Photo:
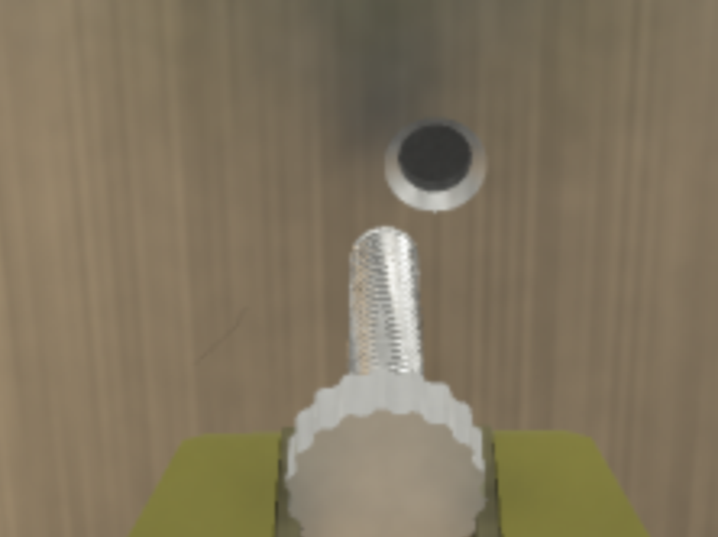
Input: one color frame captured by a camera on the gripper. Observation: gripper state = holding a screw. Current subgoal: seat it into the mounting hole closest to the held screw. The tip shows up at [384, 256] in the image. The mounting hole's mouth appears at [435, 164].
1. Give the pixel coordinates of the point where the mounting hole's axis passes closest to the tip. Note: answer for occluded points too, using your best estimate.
[438, 225]
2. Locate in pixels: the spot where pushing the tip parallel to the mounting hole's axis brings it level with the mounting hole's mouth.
[384, 195]
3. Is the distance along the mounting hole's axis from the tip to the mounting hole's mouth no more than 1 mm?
no
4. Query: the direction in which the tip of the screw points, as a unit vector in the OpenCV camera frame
[0.00, -0.54, 0.84]
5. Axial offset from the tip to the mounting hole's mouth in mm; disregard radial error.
8.0 mm
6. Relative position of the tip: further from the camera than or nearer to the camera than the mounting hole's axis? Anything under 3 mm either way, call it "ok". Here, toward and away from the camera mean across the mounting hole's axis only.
ok
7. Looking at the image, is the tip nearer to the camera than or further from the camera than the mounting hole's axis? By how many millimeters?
further, 1.9 mm
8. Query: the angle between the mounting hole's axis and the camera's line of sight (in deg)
25°
